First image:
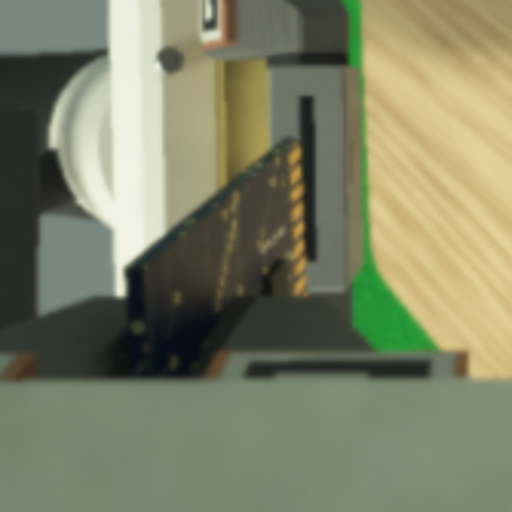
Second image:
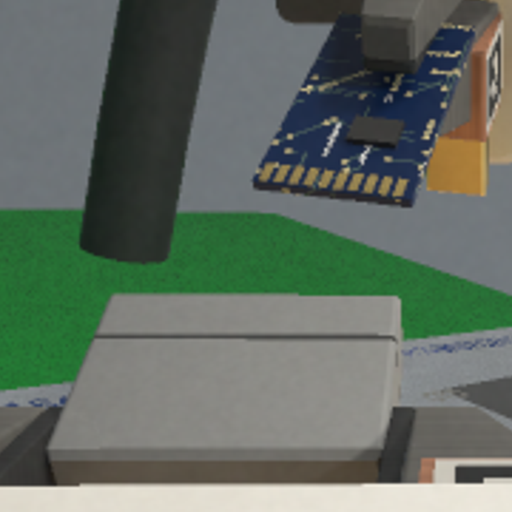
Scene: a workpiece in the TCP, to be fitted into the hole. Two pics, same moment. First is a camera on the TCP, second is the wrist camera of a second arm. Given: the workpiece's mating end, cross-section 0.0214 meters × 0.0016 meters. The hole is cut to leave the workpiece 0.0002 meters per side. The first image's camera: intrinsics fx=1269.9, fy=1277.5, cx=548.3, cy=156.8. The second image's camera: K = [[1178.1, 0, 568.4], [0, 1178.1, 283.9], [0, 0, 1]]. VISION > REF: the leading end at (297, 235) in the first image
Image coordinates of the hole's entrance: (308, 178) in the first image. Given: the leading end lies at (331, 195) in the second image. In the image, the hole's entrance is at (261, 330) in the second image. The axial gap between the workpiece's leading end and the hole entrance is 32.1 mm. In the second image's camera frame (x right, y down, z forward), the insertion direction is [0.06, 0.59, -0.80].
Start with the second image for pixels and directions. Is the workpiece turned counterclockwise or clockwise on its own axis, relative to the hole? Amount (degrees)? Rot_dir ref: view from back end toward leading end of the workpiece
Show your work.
Across its leading end, its midline runs from (252, 185) to (411, 204)
Matched to the hole, that would run from (251, 184) to (411, 205)
So it's rolled about 1° clockwise
Final answer: Clockwise, 1°

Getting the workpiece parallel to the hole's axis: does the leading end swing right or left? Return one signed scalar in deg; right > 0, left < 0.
+8

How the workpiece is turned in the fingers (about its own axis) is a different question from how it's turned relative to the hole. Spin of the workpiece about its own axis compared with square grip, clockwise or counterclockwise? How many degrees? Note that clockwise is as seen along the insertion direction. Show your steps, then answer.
Across its leading end, its midline runs from (252, 185) to (411, 204)
Square in the fingers, that would run from (252, 186) to (411, 203)
So it's rolled about 1° counterclockwise
Final answer: Counterclockwise, 1°

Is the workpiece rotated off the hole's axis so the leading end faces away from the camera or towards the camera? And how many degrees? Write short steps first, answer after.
Leading end at (331, 195)
20 mm back along its center line: (371, 106)
If it were straight, that would be at (345, 121)
The difference has a component of 22.5 px towards the camera
At about 6.14 px/mm, that's 22.5 / 6.14 = 3.7 mm
Its back end leans asin(3.7 / 20) = 11° that way, so its leading end points away from the camera
Final answer: Away, 11°

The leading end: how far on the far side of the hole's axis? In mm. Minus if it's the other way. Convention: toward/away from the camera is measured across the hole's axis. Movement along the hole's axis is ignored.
+1.8

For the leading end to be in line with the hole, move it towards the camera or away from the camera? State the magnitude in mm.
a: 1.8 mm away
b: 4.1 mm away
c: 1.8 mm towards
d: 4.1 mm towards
c

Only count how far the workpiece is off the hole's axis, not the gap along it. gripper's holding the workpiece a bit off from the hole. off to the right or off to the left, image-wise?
to the right
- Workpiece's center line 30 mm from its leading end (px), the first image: (199, 342)
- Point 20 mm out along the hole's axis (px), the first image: (285, 190)
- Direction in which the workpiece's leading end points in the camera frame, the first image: [0.08, -0.24, 0.97]
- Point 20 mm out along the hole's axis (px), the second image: (286, 227)
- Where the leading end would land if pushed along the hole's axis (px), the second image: (301, 351)
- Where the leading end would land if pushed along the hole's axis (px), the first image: (330, 208)
